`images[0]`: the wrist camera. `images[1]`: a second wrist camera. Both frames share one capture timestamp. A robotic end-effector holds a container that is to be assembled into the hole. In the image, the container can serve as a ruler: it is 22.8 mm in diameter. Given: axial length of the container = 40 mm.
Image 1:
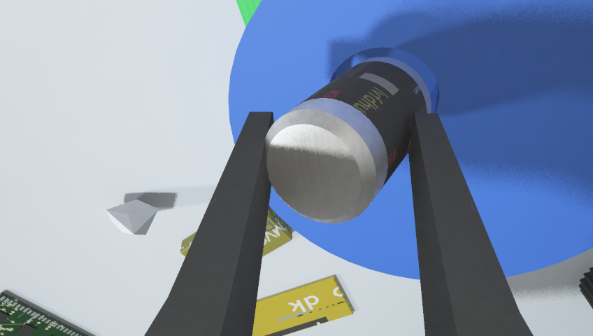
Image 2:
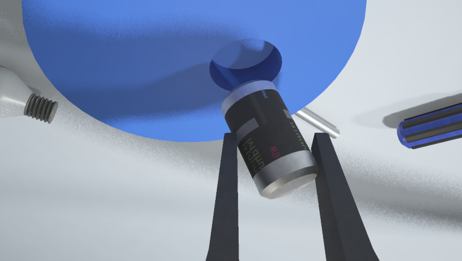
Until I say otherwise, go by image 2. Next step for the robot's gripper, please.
Tilt the container's back end 14° left and 14° towards the camera, pivoting on its leading end. Move the container 4.9 mm towards the camera. Then push it straight in.
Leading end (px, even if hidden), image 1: (386, 101)
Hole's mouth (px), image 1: (382, 98)
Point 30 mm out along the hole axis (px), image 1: (372, 171)
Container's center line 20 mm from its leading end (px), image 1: (354, 132)
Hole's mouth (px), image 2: (245, 67)
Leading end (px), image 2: (245, 94)
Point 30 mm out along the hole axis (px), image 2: (258, 127)
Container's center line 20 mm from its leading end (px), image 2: (267, 138)
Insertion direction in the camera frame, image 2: [-0.12, -0.79, 0.60]
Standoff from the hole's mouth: 9.8 mm
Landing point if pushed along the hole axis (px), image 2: (242, 76)
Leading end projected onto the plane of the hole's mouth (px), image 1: (388, 81)

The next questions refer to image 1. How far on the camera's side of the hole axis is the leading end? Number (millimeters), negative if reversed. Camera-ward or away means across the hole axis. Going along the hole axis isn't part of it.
5.2

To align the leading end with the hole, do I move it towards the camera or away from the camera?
Away

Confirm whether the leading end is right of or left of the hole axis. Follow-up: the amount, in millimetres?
1.0 mm right

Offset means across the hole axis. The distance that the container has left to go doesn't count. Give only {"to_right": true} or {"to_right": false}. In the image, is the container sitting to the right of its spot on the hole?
{"to_right": true}
